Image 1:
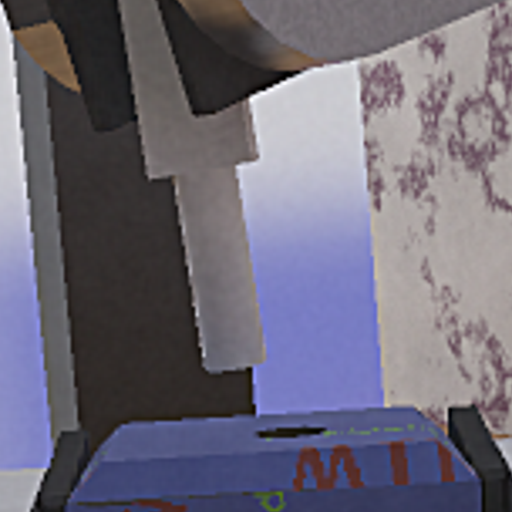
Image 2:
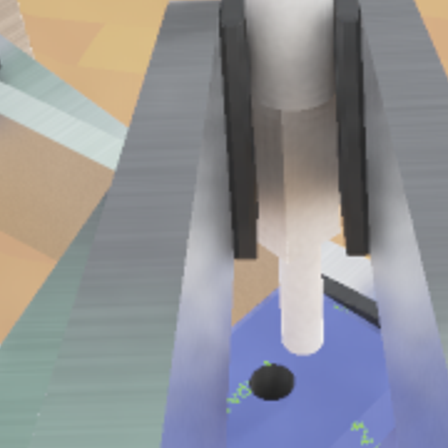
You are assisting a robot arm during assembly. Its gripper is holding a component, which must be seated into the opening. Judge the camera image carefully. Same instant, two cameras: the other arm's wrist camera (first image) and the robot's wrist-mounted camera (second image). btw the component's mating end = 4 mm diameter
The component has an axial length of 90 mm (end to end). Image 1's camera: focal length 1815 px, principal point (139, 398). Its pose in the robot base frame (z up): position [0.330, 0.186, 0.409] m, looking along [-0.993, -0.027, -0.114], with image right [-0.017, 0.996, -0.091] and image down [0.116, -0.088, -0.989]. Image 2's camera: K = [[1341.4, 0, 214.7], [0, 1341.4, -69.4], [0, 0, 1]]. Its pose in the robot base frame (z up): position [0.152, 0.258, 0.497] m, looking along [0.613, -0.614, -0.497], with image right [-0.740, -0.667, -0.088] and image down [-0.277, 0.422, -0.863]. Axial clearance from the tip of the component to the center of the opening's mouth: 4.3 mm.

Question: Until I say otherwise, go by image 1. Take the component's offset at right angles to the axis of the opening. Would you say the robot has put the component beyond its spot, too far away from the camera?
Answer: Yes
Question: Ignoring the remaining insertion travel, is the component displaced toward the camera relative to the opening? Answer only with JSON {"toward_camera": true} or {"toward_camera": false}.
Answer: {"toward_camera": false}
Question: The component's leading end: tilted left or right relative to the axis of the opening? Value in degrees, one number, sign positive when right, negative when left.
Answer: 5
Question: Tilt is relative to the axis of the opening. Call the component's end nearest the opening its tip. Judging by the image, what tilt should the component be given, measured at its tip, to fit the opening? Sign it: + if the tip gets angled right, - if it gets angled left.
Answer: -5°
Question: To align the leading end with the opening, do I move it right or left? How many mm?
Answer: 3 mm right
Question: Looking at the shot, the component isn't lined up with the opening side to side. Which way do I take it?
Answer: Right
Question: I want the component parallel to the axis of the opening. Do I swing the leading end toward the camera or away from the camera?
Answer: toward
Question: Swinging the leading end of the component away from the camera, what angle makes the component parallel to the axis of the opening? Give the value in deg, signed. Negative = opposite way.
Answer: -2
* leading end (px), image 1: (236, 365)
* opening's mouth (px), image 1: (290, 432)
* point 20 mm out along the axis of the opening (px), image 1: (269, 111)
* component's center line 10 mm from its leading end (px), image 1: (211, 209)
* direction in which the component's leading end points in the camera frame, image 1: [0.17, 0.98, 0.14]
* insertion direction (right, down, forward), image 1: [0.07, 0.99, 0.12]
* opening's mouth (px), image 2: (272, 382)
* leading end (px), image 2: (302, 340)
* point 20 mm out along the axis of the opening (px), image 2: (254, 231)
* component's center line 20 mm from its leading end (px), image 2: (296, 171)
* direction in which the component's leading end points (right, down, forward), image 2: [0.06, 0.90, 0.43]
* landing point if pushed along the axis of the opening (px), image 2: (305, 371)
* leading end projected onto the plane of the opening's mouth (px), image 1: (240, 431)
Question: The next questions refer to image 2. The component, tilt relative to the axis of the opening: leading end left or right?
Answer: left
